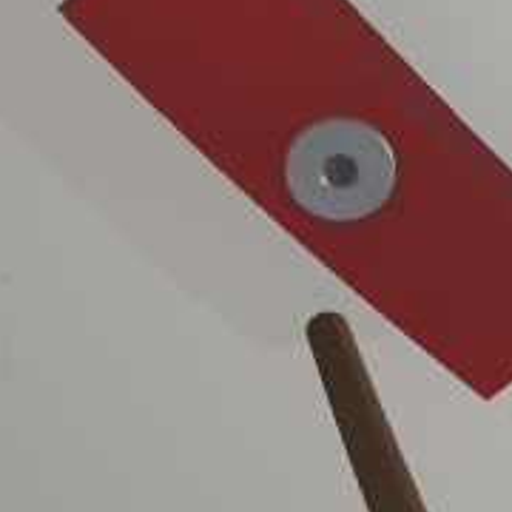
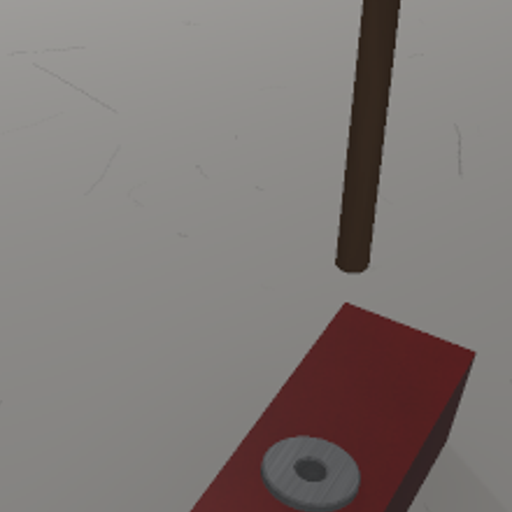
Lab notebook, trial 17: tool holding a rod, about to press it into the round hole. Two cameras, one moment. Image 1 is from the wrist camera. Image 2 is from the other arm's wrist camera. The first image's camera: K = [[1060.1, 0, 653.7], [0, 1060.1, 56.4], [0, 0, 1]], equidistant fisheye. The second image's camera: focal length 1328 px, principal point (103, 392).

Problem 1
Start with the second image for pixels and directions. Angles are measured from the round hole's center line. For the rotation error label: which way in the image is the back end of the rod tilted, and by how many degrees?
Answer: Left, 6°
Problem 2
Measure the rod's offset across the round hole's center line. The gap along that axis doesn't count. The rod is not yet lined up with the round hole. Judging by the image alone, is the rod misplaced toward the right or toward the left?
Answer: Toward the left
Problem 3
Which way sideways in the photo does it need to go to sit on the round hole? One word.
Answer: right
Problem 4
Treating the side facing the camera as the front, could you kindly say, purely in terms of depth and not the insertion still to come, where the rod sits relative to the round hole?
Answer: In front of it
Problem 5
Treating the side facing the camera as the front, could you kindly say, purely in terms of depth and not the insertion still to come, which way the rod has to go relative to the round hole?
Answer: Toward the back
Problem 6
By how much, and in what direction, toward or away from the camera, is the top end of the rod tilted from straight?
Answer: 10° away from the camera
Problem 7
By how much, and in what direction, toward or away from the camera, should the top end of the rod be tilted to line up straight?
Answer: 10° toward the camera
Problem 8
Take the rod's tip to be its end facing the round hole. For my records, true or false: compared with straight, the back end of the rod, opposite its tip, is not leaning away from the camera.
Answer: False
